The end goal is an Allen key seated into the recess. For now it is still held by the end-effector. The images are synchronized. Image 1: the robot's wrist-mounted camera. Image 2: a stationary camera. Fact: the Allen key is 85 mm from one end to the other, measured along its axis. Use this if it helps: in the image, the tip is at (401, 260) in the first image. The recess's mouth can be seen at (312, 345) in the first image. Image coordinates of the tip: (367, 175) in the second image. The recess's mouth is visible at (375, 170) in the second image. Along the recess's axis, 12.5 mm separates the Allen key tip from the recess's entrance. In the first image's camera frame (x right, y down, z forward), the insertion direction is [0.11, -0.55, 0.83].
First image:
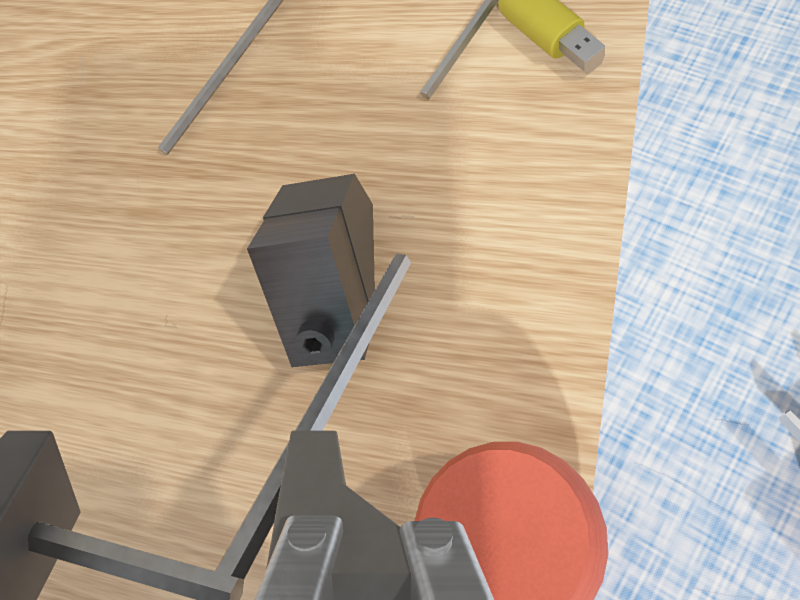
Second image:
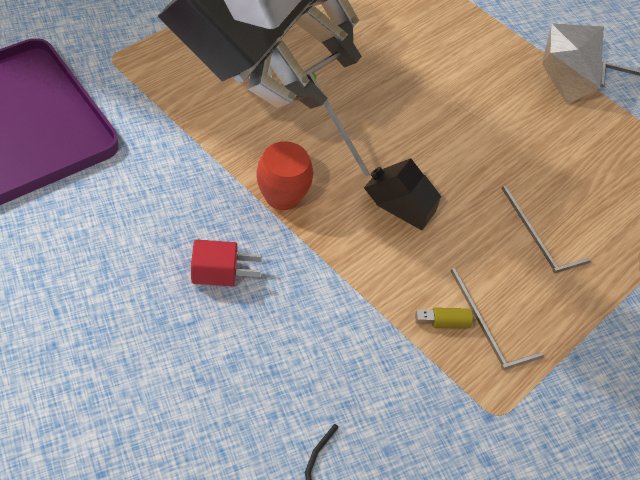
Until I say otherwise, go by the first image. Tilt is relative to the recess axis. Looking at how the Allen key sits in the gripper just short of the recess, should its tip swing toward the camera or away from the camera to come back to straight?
Its tip should swing 4.9° away from the camera.
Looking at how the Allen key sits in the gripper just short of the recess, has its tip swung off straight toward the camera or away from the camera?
Its tip has swung 4.9° toward the camera.
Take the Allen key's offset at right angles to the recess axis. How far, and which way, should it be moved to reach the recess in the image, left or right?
15 mm left
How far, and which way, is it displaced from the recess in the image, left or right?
15 mm right
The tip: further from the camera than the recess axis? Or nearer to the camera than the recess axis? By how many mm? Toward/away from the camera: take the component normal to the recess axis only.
Nearer, 41 mm
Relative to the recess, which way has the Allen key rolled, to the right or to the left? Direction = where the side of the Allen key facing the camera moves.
Right
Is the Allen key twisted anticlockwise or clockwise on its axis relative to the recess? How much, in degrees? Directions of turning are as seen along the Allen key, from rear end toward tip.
Clockwise, 12.4°
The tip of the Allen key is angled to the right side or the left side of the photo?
It is angled to the right side.
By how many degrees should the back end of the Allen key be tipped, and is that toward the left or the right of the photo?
9.0°, toward the right.
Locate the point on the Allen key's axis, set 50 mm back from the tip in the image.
(316, 417)
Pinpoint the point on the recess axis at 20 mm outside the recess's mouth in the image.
(294, 395)
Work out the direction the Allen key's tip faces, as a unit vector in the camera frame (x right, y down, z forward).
[0.29, -0.56, 0.78]
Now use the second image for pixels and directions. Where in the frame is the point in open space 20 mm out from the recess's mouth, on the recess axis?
(359, 150)
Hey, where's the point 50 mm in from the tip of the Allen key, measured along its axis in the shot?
(332, 113)
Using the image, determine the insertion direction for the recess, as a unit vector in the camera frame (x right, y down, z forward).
[0.61, 0.74, 0.28]
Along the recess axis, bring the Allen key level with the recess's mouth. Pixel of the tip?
(378, 188)
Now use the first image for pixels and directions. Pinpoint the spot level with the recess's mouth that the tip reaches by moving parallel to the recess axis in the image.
(407, 234)
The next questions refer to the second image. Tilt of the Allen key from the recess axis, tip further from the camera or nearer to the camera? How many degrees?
Nearer, 6.6°
